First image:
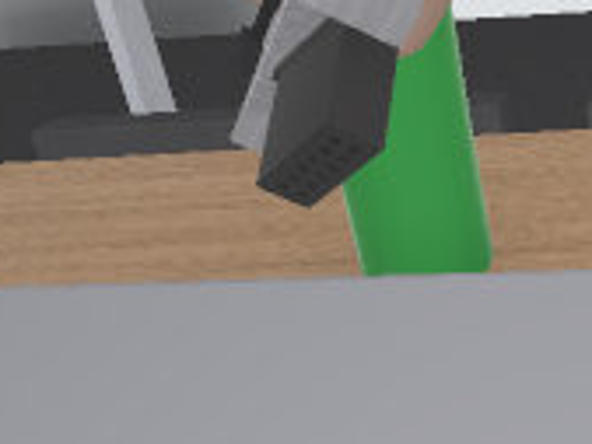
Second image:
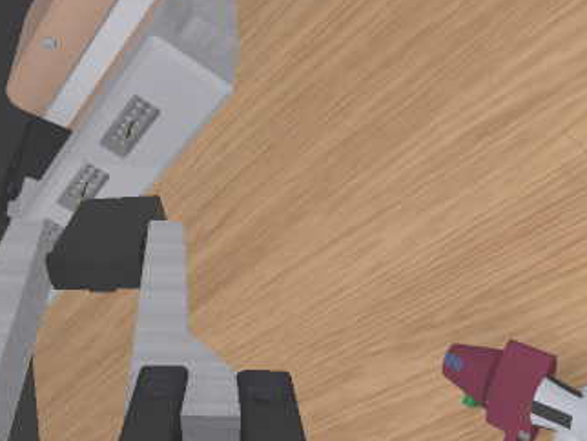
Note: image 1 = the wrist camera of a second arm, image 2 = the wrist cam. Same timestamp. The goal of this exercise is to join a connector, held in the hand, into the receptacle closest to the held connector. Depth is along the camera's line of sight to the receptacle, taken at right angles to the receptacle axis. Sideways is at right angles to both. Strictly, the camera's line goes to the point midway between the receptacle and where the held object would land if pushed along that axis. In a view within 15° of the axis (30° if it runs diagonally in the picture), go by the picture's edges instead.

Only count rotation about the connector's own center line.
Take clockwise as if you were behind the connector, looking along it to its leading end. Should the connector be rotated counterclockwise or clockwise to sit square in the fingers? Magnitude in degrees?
clockwise, 11°
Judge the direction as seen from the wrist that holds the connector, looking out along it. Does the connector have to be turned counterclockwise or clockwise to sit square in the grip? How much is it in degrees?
clockwise, 11°
